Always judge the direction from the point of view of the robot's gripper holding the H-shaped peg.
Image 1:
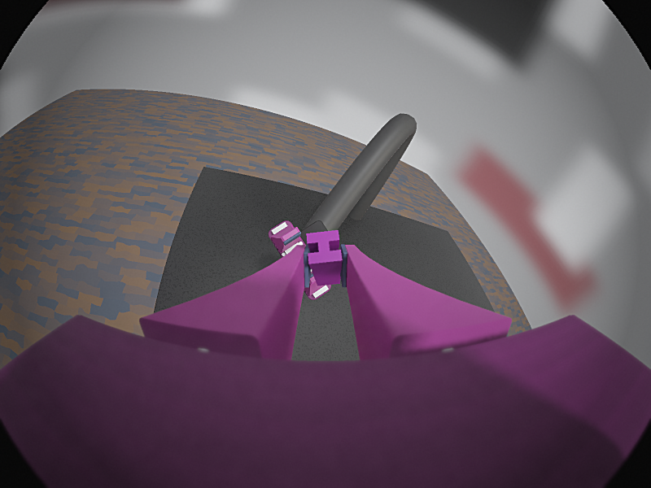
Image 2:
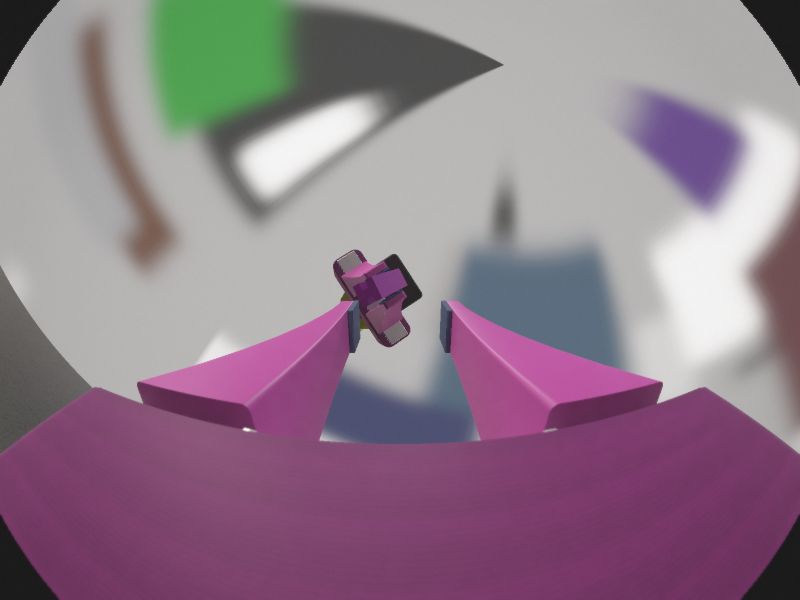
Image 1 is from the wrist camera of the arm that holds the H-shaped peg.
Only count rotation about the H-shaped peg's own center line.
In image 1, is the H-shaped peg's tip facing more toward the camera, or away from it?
Away

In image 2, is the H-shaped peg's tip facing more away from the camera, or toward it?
Toward
